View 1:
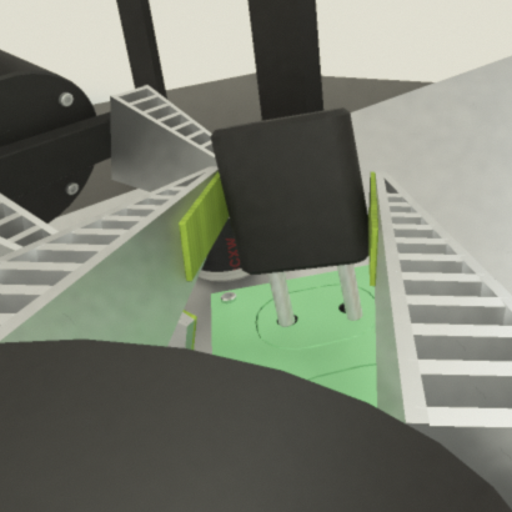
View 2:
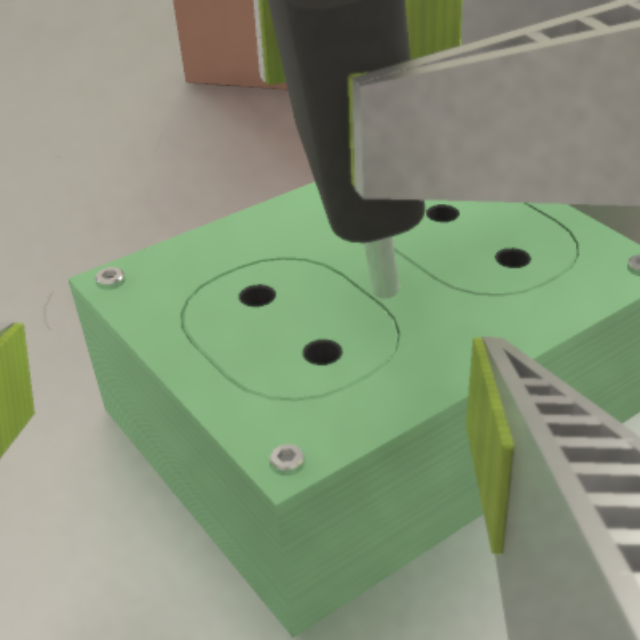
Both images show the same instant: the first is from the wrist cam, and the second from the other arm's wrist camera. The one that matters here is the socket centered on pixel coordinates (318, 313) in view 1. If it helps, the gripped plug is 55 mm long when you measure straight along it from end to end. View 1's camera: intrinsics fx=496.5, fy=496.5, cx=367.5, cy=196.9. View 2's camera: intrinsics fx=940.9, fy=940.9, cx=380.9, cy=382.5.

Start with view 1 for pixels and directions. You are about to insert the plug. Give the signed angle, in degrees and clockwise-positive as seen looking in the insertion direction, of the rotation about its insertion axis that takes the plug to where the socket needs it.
-24°
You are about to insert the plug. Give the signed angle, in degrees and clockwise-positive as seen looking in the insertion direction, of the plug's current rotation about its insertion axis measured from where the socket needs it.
+24°
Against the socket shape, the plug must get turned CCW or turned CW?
CCW
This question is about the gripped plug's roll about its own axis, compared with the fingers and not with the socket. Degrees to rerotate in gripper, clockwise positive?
-9°
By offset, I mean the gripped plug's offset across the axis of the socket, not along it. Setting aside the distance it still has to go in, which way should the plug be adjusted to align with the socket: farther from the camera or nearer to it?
Farther
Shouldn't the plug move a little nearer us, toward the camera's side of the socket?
No
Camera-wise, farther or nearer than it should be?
Nearer
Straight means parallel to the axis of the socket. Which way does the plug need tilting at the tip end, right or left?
Left
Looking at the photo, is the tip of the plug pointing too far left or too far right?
It's pointing too far right.
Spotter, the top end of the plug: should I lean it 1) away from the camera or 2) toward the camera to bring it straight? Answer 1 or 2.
2
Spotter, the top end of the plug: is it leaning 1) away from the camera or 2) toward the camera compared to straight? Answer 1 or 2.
1
